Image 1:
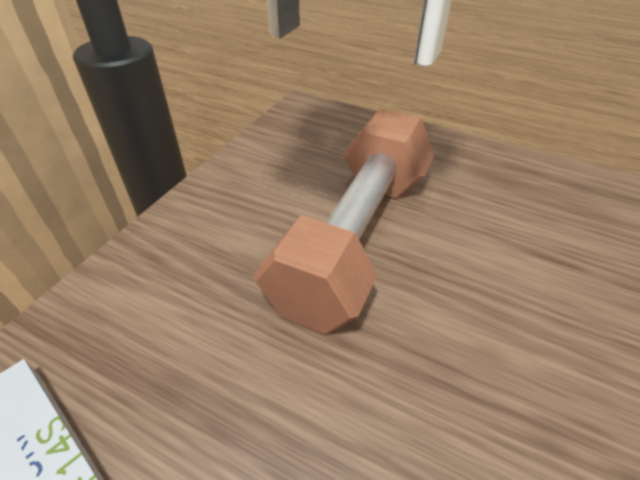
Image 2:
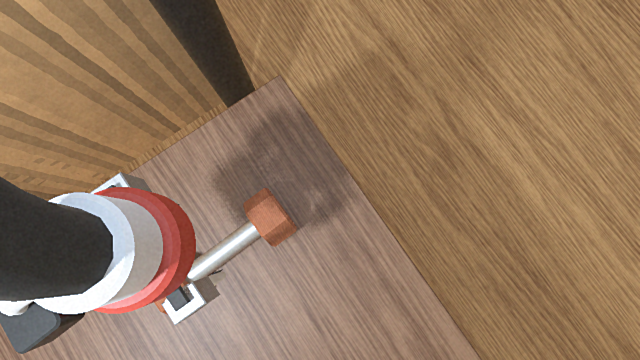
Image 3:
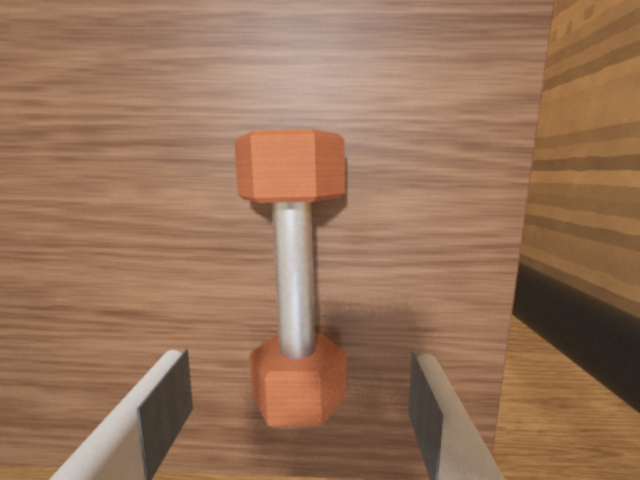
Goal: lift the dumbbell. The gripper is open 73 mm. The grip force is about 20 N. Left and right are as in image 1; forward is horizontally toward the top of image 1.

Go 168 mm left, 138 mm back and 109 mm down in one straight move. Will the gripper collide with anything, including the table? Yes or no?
No
